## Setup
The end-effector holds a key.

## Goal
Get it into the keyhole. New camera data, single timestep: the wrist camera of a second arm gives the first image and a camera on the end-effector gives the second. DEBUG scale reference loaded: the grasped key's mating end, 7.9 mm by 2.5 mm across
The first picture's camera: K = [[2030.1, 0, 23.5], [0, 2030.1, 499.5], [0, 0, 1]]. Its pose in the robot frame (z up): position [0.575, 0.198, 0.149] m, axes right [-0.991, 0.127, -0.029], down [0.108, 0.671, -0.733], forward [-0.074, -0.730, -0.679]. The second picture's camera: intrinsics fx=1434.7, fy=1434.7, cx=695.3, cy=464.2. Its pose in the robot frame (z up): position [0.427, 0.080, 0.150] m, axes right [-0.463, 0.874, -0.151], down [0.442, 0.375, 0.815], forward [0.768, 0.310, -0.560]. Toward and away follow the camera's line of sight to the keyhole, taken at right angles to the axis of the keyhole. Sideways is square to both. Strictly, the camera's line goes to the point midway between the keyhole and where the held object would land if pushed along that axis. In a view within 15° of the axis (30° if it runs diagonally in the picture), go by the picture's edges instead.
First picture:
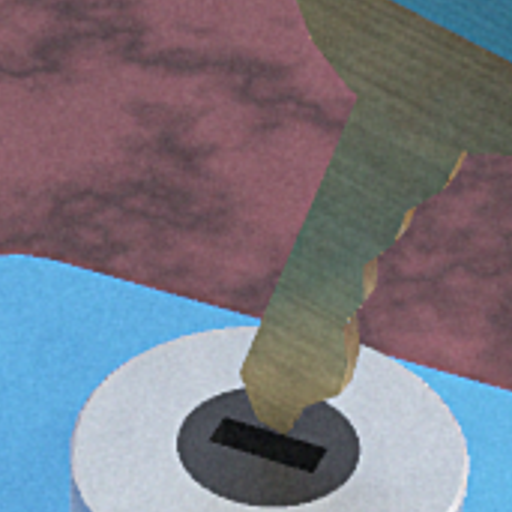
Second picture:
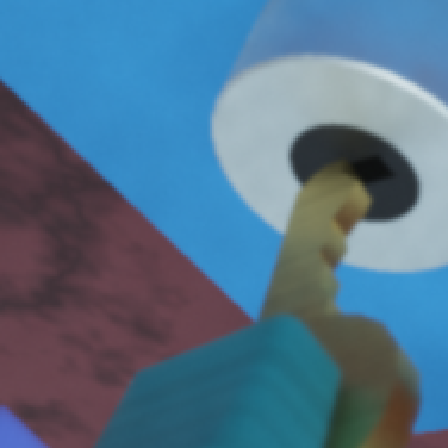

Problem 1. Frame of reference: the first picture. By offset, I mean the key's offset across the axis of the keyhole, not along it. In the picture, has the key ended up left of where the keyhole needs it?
No
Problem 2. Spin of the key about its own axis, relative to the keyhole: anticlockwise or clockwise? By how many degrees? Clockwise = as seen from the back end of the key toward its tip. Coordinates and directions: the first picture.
clockwise, 2 deg
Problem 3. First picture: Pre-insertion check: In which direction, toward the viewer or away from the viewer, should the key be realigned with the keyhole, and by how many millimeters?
Toward the viewer, 2 mm
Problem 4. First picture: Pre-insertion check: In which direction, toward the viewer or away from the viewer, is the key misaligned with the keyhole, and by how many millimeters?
Away from the viewer, 2 mm
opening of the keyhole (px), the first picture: (268, 445)
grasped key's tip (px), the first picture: (278, 419)
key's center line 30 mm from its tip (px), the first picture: (427, 92)
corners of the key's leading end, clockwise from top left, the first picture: (271, 403), (298, 419), (285, 435), (257, 419)
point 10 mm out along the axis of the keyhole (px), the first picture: (275, 341)
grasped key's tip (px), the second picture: (341, 172)
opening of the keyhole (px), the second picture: (355, 174)
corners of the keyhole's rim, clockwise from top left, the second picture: (314, 173), (378, 153), (396, 175), (332, 194)
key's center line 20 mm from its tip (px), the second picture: (309, 288)
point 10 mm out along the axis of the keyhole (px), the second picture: (326, 244)
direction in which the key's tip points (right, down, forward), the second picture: [-0.03, -0.69, 0.73]
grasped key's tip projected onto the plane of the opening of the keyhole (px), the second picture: (345, 163)
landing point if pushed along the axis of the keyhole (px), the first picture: (277, 432)
